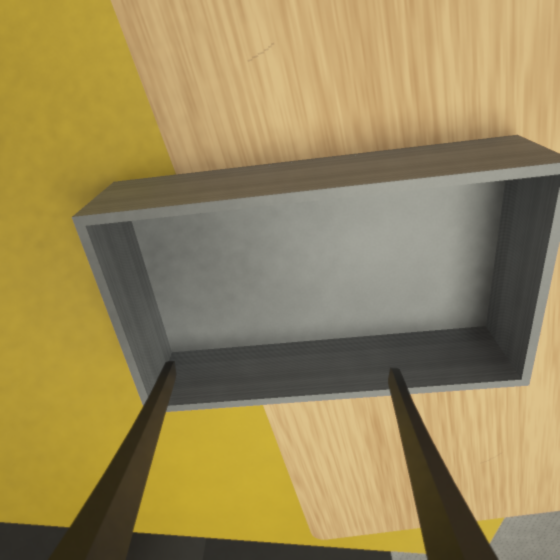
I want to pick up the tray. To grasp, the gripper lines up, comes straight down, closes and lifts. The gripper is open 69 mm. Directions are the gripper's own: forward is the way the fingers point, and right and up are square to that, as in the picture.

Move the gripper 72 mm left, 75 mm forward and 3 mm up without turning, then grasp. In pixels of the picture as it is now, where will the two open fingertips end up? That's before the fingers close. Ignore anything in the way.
[59, 253] and [205, 257]

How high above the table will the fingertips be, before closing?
15 mm

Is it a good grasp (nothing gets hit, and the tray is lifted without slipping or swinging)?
Yes

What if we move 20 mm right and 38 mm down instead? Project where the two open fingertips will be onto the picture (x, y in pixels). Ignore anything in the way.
[239, 449] and [427, 455]

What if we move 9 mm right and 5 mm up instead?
[202, 355] and [420, 361]

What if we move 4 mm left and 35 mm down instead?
[175, 441] and [365, 447]

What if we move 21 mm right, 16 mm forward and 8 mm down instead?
[245, 356] and [434, 361]

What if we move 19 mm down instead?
[181, 411] and [380, 417]

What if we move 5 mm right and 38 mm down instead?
[200, 447] and [389, 453]

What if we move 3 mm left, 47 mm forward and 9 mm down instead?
[194, 310] and [356, 314]

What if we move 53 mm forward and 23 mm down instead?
[207, 328] and [358, 333]
